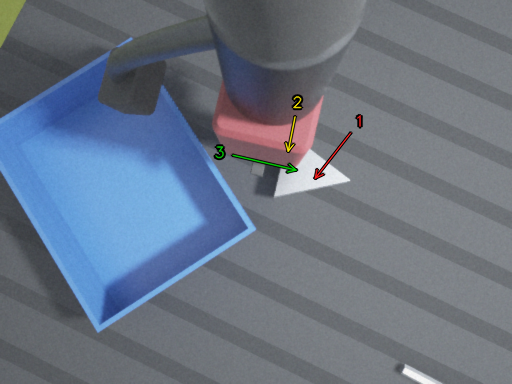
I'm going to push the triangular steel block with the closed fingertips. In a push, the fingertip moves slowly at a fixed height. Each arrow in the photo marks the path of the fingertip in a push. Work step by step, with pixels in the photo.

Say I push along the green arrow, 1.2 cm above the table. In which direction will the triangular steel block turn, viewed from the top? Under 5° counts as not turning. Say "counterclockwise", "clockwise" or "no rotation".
Center of mass: (303, 171)
Path: (232, 155) to (295, 169)
The line of the push goes through the center of mass.
That leaves almost no lever to turn it.
Answer: no rotation
